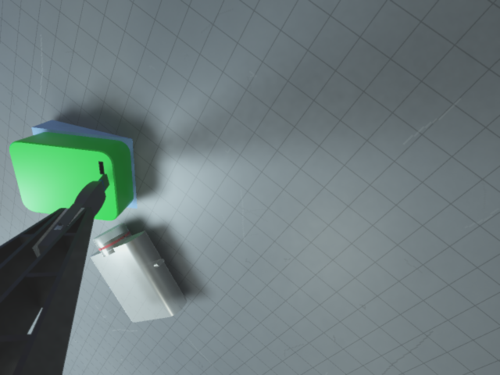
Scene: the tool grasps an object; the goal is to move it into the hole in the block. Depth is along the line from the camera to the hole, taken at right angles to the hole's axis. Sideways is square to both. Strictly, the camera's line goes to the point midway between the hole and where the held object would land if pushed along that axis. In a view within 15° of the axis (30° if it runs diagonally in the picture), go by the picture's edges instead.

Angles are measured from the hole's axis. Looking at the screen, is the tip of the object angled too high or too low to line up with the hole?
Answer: Too high
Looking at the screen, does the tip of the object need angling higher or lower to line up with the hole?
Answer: Lower
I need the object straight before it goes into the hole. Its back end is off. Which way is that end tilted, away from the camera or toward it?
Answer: Toward the camera.
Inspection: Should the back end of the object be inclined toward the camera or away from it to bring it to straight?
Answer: The back end should be inclined 3° away from the camera.
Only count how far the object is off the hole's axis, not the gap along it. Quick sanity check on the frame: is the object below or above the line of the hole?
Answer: Below
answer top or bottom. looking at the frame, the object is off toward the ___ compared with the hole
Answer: bottom
